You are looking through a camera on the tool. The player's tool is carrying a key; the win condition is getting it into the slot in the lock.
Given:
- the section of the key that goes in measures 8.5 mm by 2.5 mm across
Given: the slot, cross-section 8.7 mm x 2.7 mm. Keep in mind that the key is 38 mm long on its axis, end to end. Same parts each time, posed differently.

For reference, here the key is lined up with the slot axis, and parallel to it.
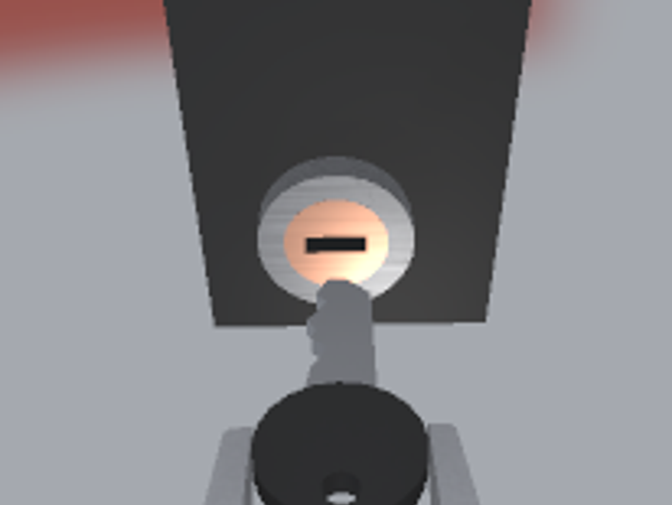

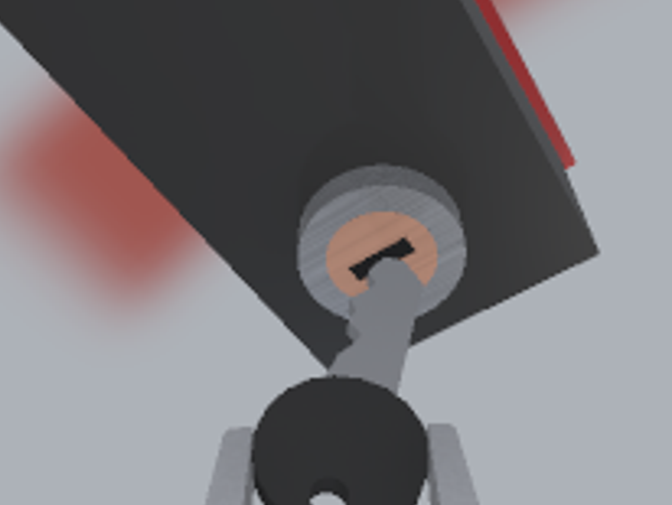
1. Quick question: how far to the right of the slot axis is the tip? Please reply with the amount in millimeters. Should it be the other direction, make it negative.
1

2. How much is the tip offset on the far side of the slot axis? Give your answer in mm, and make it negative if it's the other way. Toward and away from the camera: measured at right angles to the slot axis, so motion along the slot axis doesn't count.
-1

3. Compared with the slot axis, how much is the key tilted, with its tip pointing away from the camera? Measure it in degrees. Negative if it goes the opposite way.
-9

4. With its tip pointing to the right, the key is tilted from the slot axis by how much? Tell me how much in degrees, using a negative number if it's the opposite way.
15

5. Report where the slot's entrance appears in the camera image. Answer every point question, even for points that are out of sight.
(381, 259)

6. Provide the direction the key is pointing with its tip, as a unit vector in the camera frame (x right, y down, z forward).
[0.22, -0.77, 0.60]

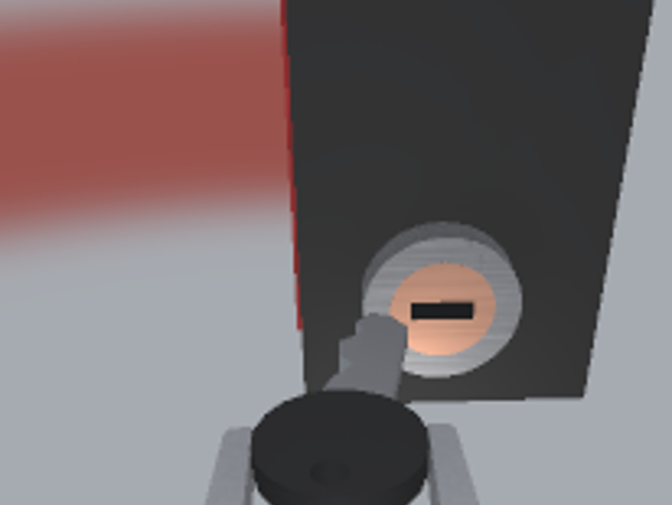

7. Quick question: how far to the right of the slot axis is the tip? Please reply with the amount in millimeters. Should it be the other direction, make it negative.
-9

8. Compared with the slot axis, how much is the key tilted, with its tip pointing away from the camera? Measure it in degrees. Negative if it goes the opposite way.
4

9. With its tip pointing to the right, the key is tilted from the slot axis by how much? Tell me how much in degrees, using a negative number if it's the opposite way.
11

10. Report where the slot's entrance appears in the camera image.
(442, 310)

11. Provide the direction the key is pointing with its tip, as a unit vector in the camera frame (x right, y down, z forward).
[0.16, -0.51, 0.84]

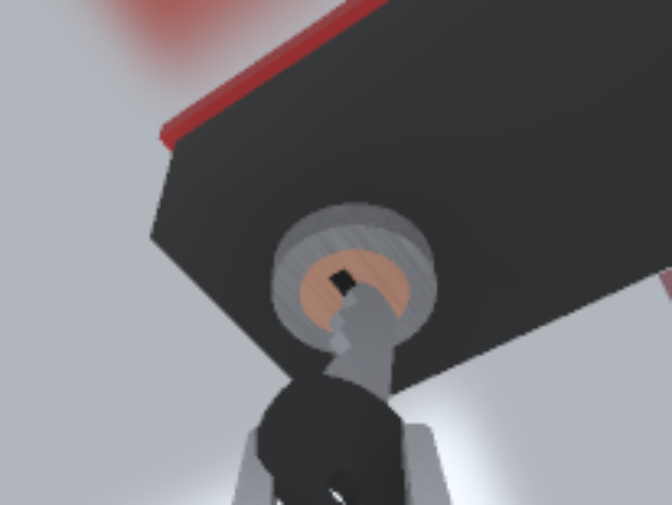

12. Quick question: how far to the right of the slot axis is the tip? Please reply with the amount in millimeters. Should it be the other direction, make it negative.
1

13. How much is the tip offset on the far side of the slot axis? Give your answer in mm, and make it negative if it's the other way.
-1

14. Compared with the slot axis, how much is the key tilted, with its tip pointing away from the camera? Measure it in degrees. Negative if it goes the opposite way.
2

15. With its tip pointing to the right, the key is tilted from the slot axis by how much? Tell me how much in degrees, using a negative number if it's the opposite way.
7

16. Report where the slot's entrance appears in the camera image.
(354, 294)

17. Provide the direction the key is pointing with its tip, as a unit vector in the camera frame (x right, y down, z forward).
[0.09, -0.66, 0.74]

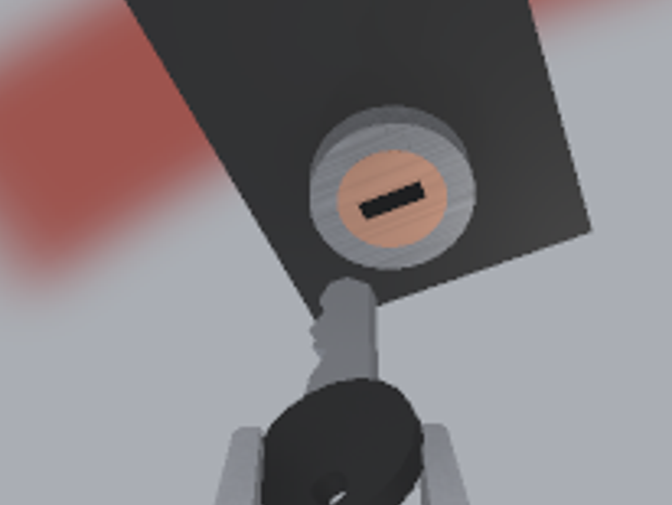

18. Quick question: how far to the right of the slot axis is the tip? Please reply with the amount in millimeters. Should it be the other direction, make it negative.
-7

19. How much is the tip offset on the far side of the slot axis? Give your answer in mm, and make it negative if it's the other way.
8

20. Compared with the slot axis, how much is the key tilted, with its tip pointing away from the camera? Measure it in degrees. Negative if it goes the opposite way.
-2

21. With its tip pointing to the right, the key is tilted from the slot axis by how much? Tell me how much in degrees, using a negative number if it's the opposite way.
1

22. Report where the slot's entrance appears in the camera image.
(392, 200)

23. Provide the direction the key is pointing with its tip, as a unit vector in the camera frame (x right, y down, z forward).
[0.00, -0.68, 0.73]

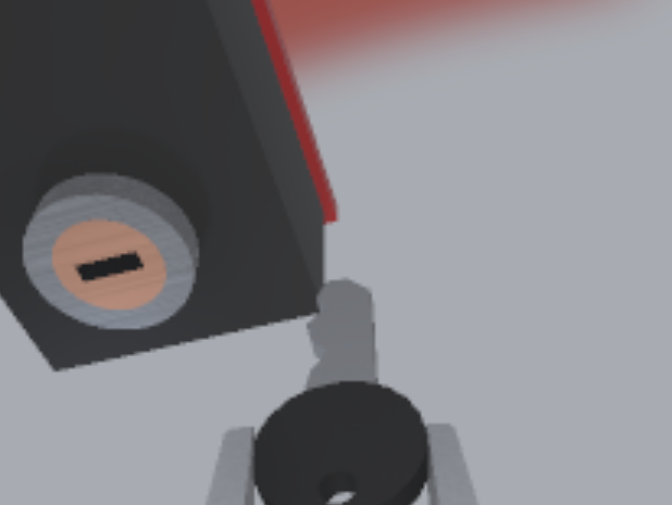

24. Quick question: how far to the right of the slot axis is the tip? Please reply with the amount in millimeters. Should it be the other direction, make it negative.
29

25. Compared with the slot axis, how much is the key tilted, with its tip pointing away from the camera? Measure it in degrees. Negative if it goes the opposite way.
0

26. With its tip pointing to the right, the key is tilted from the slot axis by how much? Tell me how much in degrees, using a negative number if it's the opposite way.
0

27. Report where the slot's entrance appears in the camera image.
(109, 266)

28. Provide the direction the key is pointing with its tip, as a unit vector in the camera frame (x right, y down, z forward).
[-0.02, -0.68, 0.73]

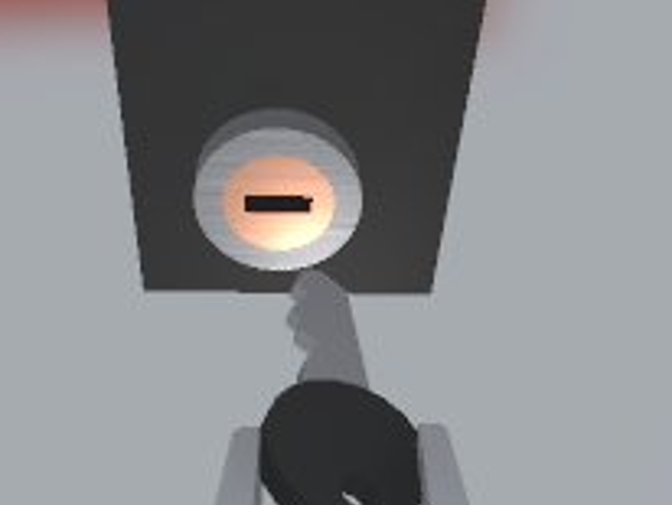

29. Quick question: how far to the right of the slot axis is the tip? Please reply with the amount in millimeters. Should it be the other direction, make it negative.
4

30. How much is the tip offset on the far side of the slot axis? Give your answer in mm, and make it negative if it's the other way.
6

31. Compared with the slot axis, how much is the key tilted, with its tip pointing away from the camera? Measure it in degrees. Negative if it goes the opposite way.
-3

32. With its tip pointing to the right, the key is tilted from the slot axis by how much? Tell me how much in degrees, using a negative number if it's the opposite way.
-5

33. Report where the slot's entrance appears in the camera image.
(278, 204)

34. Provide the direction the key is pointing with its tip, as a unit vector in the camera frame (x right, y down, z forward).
[-0.17, -0.73, 0.67]

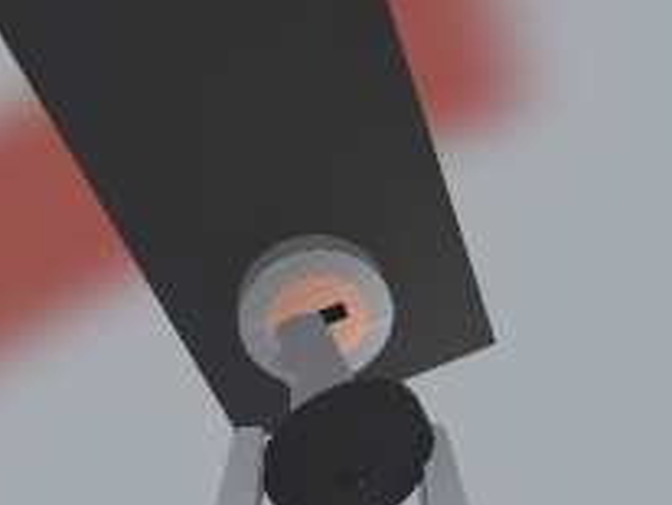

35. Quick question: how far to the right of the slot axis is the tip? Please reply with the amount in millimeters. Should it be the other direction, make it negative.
-4

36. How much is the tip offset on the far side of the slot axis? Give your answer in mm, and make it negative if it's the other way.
-3

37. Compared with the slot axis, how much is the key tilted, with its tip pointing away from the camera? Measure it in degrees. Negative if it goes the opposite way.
1

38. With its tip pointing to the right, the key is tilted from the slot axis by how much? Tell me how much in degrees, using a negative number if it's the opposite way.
-6

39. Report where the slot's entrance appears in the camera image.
(317, 320)

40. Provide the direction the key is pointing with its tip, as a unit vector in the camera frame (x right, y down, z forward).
[-0.27, -0.50, 0.83]
